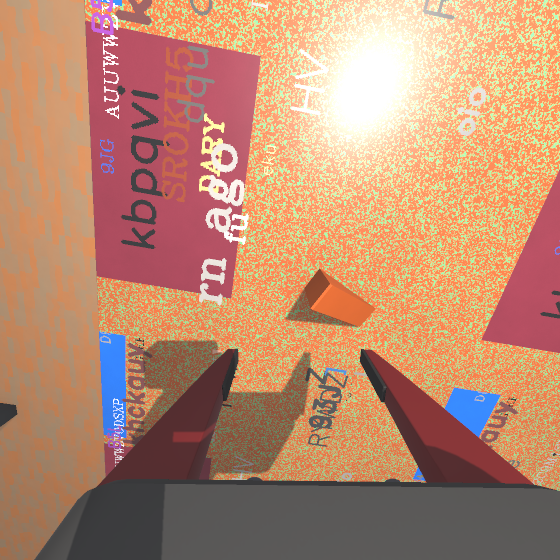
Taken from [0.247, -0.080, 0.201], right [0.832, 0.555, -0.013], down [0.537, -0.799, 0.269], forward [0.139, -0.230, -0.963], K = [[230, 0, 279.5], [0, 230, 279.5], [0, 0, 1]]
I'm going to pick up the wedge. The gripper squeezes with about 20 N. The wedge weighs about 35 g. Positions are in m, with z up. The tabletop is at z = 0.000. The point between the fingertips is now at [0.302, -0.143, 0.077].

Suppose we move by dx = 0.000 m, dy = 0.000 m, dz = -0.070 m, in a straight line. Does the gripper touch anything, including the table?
Yes

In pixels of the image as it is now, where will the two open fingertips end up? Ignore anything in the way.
[252, 310] and [335, 310]
